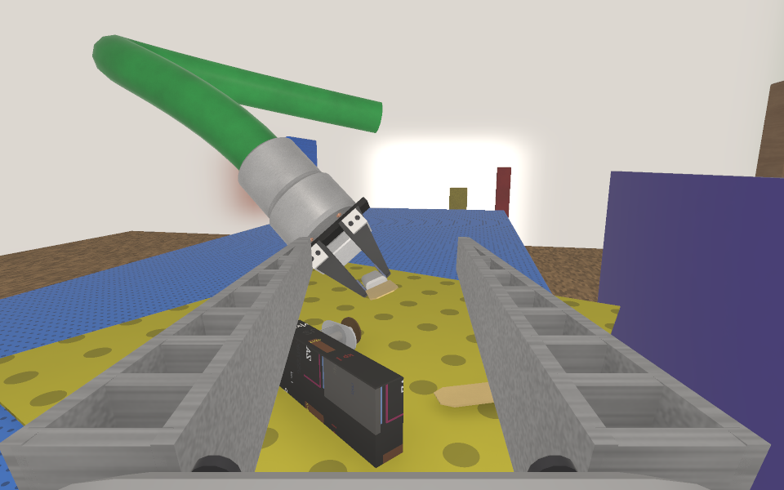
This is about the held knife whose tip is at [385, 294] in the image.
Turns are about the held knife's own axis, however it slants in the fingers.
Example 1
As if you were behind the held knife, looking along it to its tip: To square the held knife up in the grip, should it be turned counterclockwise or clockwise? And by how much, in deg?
Clockwise, 18.3 deg
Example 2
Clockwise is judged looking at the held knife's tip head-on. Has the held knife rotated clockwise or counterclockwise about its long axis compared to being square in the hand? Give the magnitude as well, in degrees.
Clockwise, 18.3 deg
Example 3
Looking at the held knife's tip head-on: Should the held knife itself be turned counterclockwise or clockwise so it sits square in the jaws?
Counterclockwise
